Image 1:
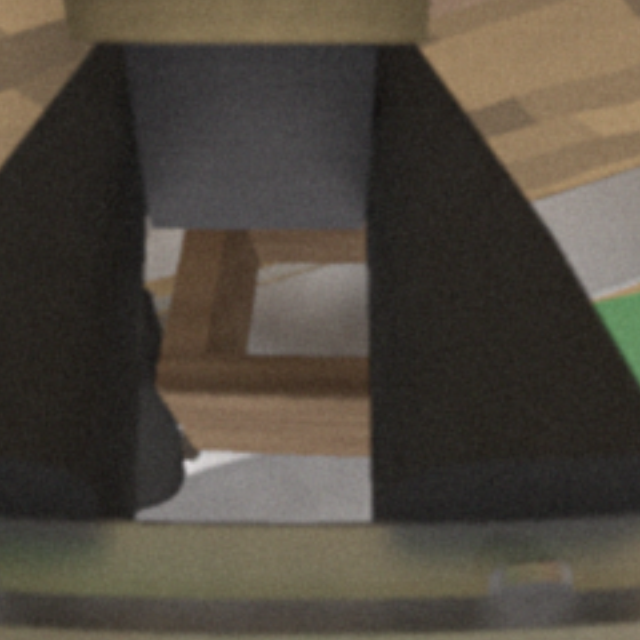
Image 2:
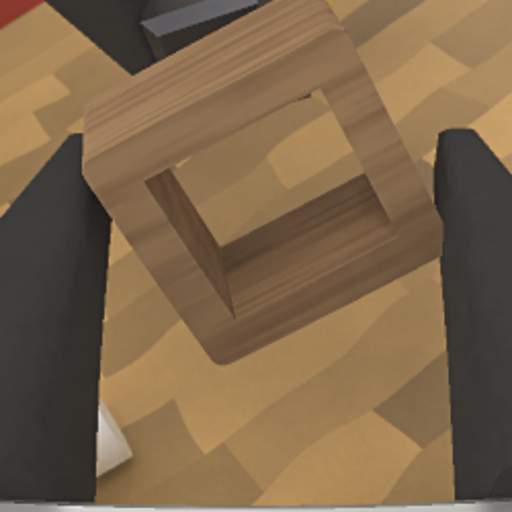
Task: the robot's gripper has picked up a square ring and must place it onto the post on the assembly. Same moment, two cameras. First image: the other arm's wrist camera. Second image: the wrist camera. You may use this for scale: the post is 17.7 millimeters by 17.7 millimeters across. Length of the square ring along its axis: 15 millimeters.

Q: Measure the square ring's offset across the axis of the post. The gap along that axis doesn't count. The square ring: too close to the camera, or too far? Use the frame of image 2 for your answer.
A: Too close
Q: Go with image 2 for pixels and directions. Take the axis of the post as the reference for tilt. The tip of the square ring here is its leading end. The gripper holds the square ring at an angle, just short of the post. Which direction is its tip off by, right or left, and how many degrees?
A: Left, 10 degrees
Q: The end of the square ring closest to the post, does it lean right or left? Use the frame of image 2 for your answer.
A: It leans left.
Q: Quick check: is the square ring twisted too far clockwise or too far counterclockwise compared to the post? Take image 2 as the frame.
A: counterclockwise
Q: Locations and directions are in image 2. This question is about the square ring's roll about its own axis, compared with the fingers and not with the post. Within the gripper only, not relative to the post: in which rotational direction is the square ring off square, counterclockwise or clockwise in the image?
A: Counterclockwise
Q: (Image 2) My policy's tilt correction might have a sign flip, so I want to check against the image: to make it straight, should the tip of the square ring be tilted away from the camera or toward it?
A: The tip should be tilted toward the camera.
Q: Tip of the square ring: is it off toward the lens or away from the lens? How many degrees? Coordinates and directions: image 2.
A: Away from the lens, 4°
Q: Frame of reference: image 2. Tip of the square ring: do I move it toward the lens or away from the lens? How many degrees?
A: Toward the lens, 4°
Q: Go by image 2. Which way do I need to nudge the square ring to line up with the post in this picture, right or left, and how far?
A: Left, 4.8 mm
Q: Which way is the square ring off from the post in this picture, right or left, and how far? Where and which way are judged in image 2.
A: Right, 4.8 mm
